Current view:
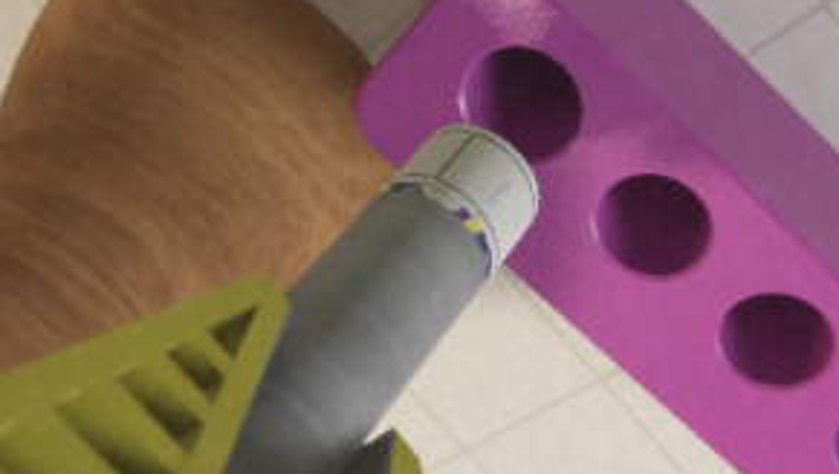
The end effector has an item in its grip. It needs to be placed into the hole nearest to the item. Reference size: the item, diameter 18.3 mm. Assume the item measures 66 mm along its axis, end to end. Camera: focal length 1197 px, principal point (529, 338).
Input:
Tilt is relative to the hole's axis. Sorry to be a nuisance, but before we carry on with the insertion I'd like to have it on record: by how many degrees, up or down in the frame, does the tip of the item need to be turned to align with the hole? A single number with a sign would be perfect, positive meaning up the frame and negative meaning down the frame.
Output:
-7°
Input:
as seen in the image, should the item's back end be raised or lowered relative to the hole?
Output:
it should be raised.
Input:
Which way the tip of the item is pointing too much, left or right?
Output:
It points too much to the right.
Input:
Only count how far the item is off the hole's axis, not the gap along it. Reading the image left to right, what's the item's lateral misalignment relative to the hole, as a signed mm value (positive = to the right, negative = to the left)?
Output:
+1.1 mm
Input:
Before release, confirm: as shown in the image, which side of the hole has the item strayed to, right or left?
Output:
Right
